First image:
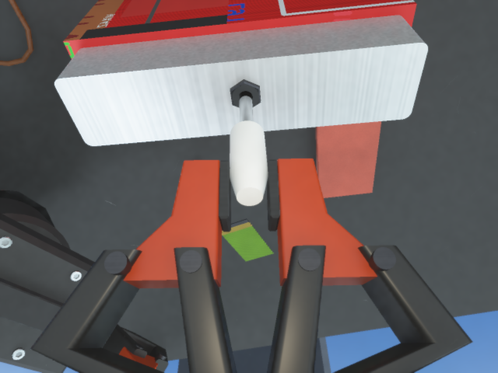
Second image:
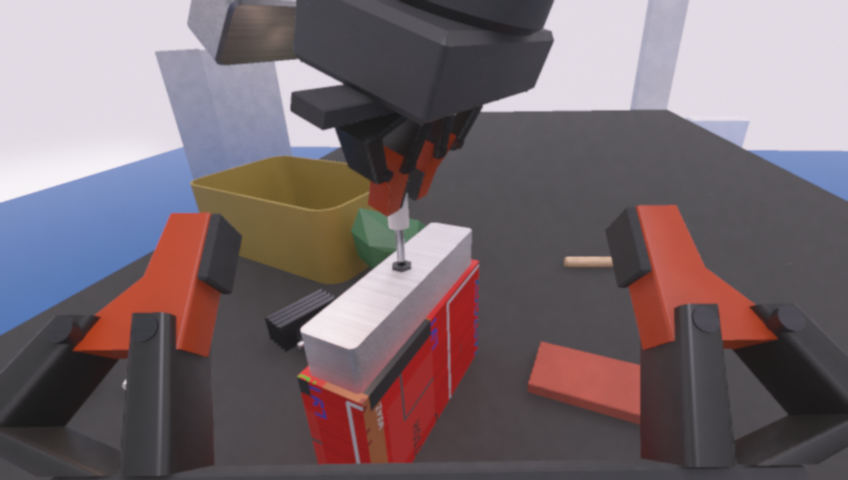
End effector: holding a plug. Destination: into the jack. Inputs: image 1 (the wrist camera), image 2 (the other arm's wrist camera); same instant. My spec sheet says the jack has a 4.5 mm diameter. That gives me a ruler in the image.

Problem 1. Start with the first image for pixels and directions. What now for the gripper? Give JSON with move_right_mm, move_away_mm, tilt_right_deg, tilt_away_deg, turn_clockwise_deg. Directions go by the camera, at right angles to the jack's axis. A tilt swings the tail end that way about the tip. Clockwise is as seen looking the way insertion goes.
{"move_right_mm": 0.0, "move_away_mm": -0.1, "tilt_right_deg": -1, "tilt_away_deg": 0, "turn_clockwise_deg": 0}
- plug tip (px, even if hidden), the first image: [245, 100]
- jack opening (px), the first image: [245, 97]
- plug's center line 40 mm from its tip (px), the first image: [249, 191]
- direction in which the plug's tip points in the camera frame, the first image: [-0.03, -0.70, 0.71]
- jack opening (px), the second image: [401, 264]
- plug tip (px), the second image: [401, 260]
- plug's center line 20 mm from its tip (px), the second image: [398, 222]
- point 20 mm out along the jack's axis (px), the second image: [398, 226]
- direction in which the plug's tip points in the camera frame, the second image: [0.04, 0.91, 0.42]
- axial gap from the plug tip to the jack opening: 2 mm
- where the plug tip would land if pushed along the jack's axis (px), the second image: [401, 264]
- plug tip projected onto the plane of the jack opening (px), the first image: [245, 97]

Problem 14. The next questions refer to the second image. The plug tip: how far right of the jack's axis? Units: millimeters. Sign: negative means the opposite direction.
0
